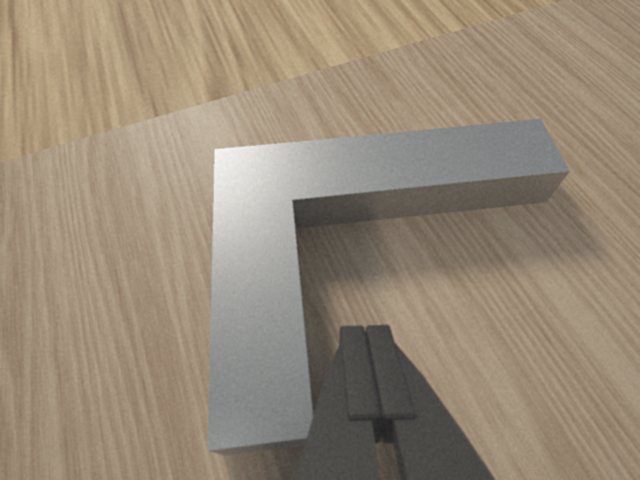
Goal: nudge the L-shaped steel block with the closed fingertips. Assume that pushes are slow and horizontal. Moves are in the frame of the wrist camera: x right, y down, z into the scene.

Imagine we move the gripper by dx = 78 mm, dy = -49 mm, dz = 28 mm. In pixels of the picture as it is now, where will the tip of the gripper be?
[601, 161]

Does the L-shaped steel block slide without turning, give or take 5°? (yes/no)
yes

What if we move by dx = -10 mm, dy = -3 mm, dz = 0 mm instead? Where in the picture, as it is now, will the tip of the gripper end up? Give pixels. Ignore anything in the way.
[324, 324]

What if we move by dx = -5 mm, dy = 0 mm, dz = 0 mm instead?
[344, 336]
